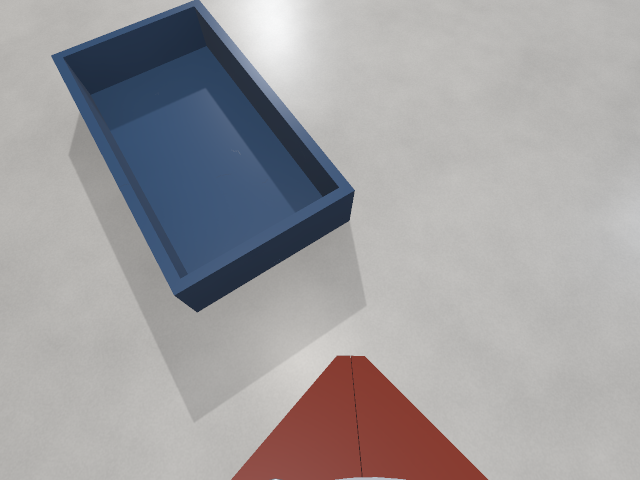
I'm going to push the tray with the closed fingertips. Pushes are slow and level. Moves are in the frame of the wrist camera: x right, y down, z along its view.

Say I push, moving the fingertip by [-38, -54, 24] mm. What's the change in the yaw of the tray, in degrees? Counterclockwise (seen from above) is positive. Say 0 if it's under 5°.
0

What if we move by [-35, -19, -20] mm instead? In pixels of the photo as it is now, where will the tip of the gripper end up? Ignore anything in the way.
[223, 312]

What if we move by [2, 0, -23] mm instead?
[366, 391]

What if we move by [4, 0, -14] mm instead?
[367, 378]
